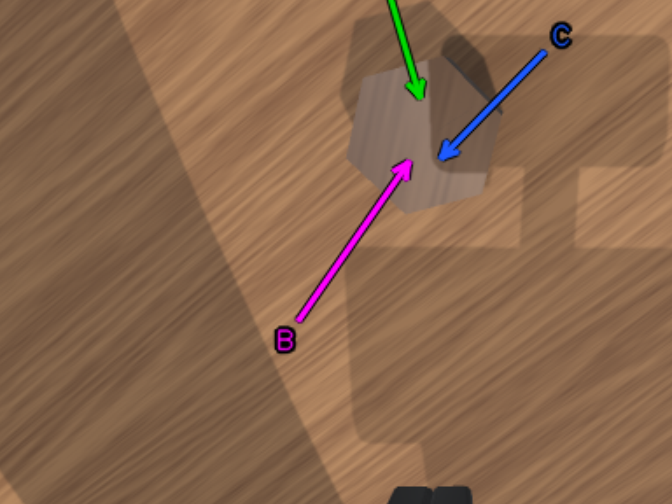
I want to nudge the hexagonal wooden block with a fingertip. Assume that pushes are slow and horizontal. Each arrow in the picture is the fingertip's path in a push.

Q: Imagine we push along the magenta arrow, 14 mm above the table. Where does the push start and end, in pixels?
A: From (299, 319) to (408, 162)

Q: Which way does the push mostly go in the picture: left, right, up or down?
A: up

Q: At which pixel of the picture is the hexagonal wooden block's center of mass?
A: (428, 133)

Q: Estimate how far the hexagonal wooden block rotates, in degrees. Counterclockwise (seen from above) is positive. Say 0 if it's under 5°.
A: 0
